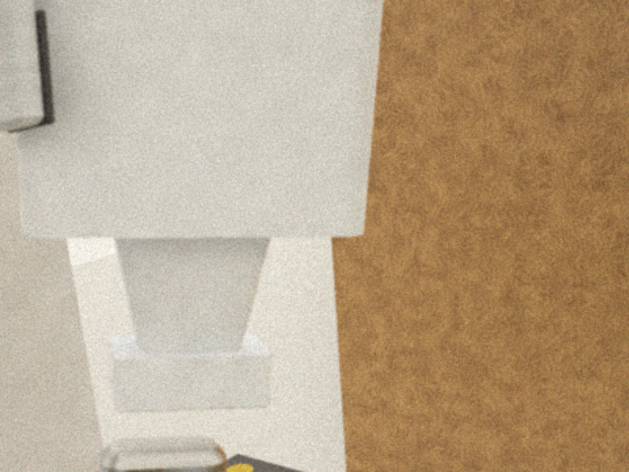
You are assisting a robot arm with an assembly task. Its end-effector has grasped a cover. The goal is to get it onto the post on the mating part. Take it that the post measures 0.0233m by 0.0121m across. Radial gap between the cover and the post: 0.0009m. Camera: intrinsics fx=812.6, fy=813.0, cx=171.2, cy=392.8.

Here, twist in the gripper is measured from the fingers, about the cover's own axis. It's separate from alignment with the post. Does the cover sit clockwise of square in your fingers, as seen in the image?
Yes
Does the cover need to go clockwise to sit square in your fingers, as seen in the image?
No
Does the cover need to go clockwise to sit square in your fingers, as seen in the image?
No
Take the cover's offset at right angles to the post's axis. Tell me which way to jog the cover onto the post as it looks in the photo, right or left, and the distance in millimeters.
Left, 4.4 millimeters
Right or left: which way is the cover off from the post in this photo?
It's off to the right.
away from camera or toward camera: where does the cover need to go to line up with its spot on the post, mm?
toward camera, 6.6 mm
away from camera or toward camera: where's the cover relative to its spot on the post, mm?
away from camera, 6.6 mm
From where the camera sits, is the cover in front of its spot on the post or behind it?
behind
